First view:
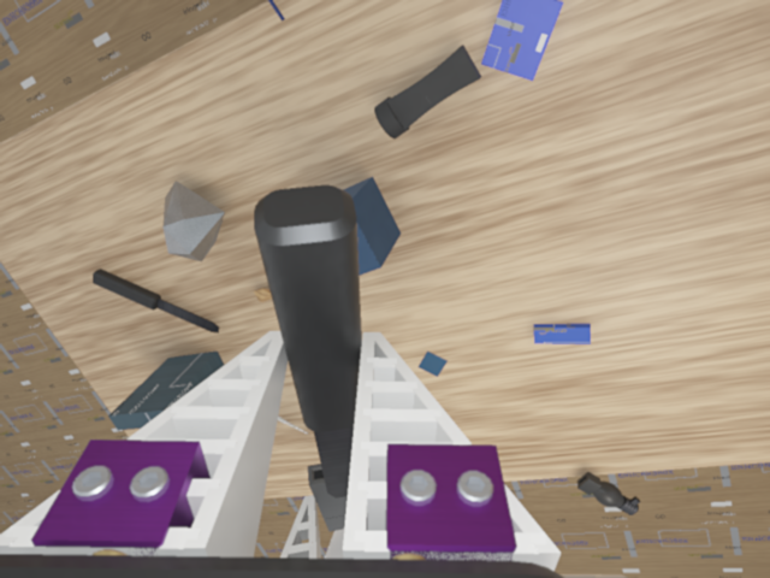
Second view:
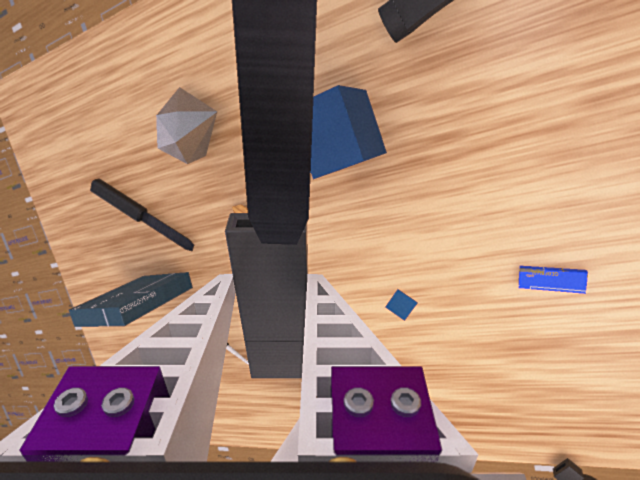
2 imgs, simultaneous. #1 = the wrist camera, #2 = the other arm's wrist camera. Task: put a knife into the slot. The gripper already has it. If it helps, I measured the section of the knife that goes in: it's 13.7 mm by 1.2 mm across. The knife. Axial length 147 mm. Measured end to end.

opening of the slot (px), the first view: (333, 470)
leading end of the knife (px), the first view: (346, 495)
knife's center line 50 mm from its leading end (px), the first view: (338, 442)
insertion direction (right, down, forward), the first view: [0.04, 0.64, 0.77]
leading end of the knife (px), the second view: (279, 243)
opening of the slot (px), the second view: (266, 221)
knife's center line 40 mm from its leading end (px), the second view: (276, 71)
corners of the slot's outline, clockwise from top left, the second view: (237, 217), (297, 217), (297, 225), (235, 225)
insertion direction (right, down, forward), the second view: [0.00, 0.78, 0.63]
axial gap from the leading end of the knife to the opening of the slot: 1.9 mm
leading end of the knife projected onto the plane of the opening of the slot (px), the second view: (279, 249)
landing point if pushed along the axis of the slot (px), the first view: (346, 497)
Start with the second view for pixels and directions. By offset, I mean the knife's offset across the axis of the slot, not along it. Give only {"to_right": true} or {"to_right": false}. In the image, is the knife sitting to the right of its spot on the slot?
{"to_right": true}
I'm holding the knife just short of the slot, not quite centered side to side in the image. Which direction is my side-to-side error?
Rightward.
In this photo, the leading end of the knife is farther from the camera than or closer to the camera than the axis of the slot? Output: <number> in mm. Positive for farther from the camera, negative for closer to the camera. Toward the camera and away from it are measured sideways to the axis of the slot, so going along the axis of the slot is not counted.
-11.8
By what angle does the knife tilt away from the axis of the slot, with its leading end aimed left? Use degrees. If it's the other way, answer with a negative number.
3
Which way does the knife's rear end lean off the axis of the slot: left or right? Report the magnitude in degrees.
right, 3°
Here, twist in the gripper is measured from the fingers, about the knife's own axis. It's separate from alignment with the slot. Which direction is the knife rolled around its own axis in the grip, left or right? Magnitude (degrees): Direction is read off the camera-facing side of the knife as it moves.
right, 10°
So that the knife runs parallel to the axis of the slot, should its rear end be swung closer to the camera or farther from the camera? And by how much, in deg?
farther, 1°
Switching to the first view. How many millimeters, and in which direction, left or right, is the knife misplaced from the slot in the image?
2.1 mm, right
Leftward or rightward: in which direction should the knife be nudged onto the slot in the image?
Leftward
